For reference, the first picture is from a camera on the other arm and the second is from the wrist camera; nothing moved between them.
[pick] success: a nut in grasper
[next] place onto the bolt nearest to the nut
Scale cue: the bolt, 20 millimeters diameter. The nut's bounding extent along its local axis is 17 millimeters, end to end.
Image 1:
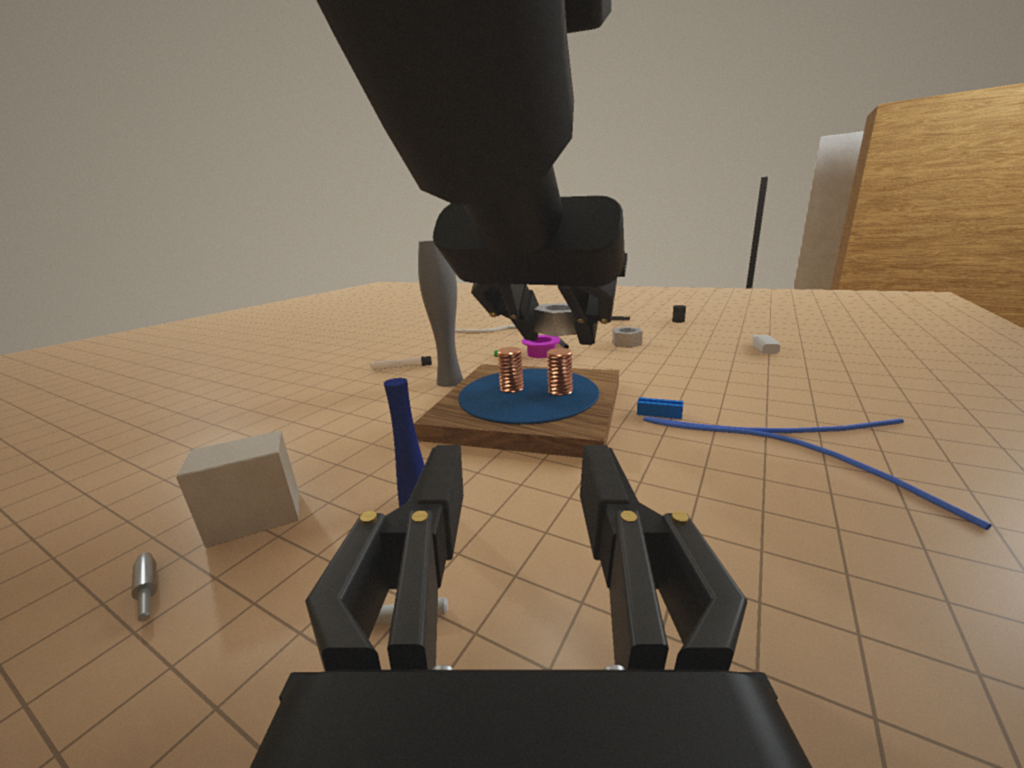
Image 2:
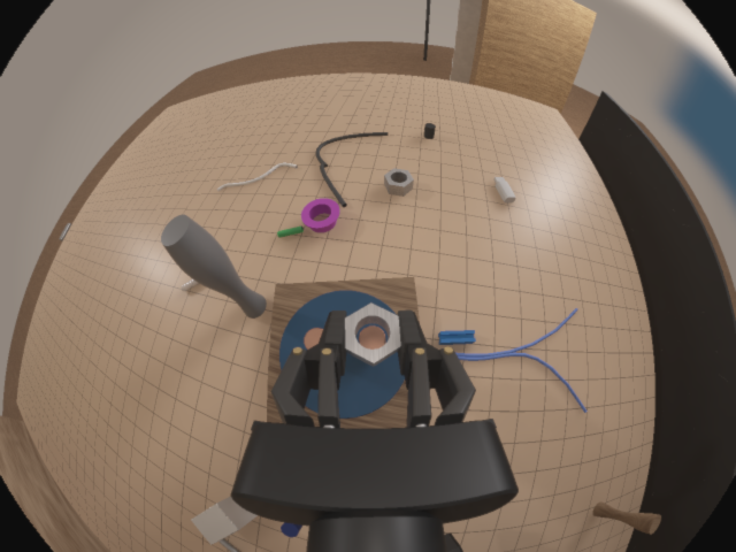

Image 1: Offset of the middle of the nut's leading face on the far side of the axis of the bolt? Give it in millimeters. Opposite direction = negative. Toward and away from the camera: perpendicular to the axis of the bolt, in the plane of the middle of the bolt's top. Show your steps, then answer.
Image 1: lower end at (558,330), bolt at (559,351)
Image 2: lower end at (372,338), bolt at (372,338)
Let g be the gap along the axis, d the offset away from image 1's camera, and s the offset to the right in image 1
s ≈ -0.7 mm
In image 1 it looks 15.8 mm out along the axis: 0.96 g + 0.29 d = 15.8
In image 2 it looks -0.2 mm out along the axis: 0.23 g + 0.96 d + 0.13 s = -0.2
Solving: g = 17.8 mm, d = -4.4 mm
Answer: -4.4
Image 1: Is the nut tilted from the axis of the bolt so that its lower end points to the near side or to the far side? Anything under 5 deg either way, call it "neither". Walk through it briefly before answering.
If it were straight, the nut would be seen about 76° from end-on
It's seen about 76° from end-on
Its back end leans 76 - 76 = 0°
Answer: neither
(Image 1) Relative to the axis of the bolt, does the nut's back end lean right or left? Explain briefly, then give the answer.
Lower end at (558,330)
10 mm back along its center line: (558,317)
If it were straight, that would be at (557,317)
The difference has a component of 0.6 px right
At about 1.36 px/mm, that's 0.6 / 1.36 = 0.4 mm
Its back end leans asin(0.4 / 10) = 2° that way, so its lower end points left
Answer: right
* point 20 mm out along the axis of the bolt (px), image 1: (558,326)
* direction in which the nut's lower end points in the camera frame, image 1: [0.02, 0.93, 0.38]
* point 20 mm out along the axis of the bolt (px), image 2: (371,331)
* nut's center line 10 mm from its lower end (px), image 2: (372,334)
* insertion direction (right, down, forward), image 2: [0.04, 0.45, 0.89]
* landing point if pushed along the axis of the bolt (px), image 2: (372,344)
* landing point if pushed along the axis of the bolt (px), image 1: (558,353)
